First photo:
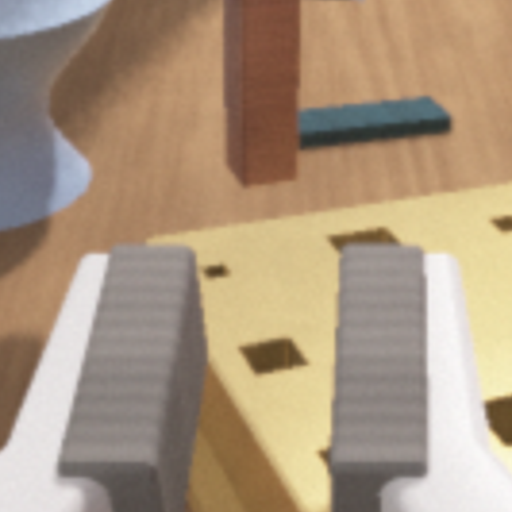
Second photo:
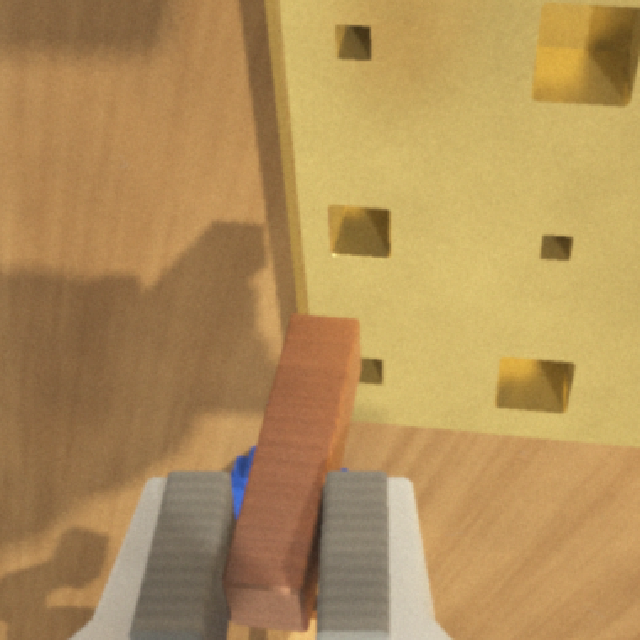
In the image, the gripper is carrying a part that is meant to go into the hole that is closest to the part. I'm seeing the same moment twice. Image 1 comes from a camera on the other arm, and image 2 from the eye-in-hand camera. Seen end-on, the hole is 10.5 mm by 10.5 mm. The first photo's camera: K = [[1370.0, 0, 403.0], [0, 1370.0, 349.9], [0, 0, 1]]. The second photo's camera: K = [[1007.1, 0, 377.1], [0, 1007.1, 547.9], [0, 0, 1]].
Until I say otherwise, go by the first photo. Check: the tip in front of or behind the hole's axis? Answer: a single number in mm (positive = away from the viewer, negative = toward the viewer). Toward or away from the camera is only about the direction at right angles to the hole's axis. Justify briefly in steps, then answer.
The first photo: tip at (261, 173), hole at (273, 355)
The second photo: tip at (327, 339), hole at (360, 233)
Let g be the gap along the axis, d the offset away from the first photo's camera, and s the offset to the right in the first photo
s ≈ -2.2 mm
In the first photo it looks 31.8 mm out along the axis: 0.85 g + 0.53 d = 31.8
In the second photo it looks 15.9 mm out along the axis: 0.63 g - 0.77 d + 0.11 s = 15.9
Solving: g = 33.4 mm, d = 6.4 mm
Final answer: 6.4

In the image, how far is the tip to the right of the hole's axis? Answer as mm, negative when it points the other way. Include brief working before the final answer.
Tip at (261, 173), hole at (273, 355)
Gap along the axis ≈ 33.5 mm
Pushed straight in, it lands at (261, 336)
Its miss has a component of 12.0 px to the left
Scale that way ≈ 5.39 px/mm
Offset = 12.0 / 5.39 = 2.2 mm
Final answer: -2.2
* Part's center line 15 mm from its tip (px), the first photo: (261, 93)
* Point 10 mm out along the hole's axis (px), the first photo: (273, 308)
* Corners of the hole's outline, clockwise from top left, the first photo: (237, 346), (290, 336), (310, 364), (256, 375)
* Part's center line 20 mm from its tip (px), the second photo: (304, 440)
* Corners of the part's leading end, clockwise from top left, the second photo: (295, 313), (356, 318), (358, 363), (300, 358)
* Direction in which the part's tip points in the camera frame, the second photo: [0.14, -0.82, 0.56]
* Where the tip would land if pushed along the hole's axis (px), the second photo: (359, 199)

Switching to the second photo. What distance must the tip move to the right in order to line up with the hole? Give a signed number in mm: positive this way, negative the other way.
1.3
